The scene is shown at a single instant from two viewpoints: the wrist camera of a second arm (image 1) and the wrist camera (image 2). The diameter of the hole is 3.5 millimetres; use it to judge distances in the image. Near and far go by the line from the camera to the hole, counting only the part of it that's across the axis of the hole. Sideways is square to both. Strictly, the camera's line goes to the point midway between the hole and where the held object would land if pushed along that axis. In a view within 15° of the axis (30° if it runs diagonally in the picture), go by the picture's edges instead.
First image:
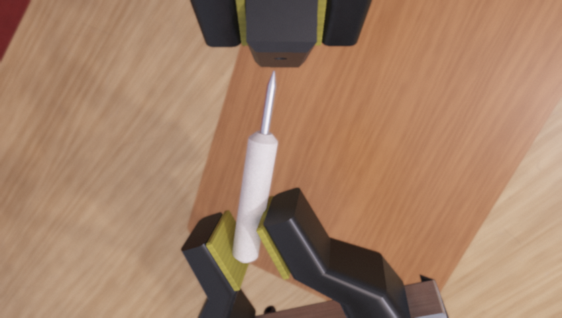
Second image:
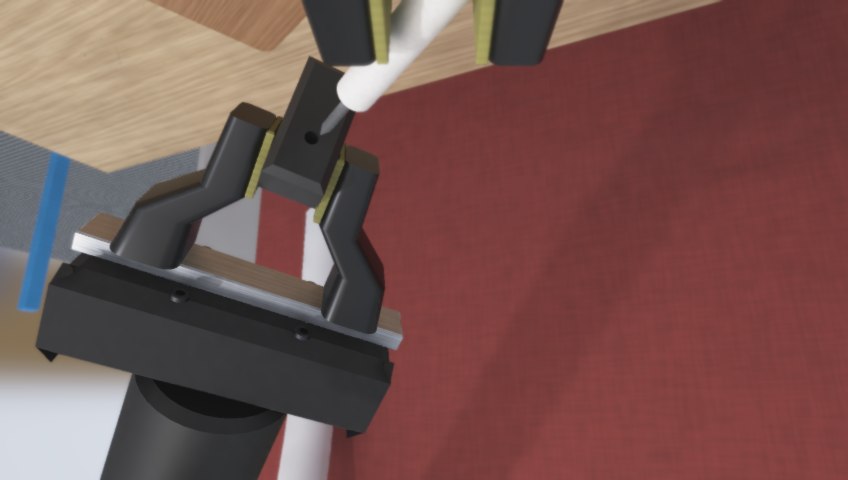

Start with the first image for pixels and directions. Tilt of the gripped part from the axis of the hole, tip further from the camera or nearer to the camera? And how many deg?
12° nearer
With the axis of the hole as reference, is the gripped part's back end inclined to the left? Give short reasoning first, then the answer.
Tip at (274, 70)
50 mm back along its center line: (248, 234)
If it were straight, that would be at (273, 252)
The difference has a component of 26.7 px to the left
At about 3.39 px/mm, that's 26.7 / 3.39 = 7.9 mm
Its back end leans asin(7.9 / 50) = 9° that way, so its tip points to the right
=> yes
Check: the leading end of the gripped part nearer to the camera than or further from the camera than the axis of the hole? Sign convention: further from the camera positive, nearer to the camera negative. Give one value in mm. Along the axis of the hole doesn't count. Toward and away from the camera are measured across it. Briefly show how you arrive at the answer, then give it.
The first image: tip at (274, 70), hole at (280, 58)
The second image: tip at (320, 134), hole at (311, 137)
Let g be the gap along the axis, d the offset away from the first image's camera, and s the offset to the right in the first image
s ≈ -1.7 mm
In the first image it looks 3.1 mm out along the axis: 0.99 g + 0.14 d = 3.1
In the second image it looks 1.7 mm out along the axis: 0.38 g + 0.92 d - 0.04 s = 1.7
Solving: g = 3.1 mm, d = 0.5 mm
=> 0.5
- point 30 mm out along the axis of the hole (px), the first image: (279, 172)
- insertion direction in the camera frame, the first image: [0.01, -0.99, -0.14]
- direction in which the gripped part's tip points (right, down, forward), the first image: [0.17, -0.93, -0.33]
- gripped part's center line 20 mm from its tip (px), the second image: (357, 91)
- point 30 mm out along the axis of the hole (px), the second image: (335, 83)
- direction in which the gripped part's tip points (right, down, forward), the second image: [-0.54, 0.29, 0.79]
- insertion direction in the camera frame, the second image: [-0.35, 0.17, 0.92]
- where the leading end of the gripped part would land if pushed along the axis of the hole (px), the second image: (318, 138)
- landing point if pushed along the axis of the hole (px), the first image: (274, 58)
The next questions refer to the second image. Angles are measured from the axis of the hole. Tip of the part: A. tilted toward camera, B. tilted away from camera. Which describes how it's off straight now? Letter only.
A
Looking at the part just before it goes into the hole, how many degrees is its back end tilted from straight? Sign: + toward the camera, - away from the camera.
-12°
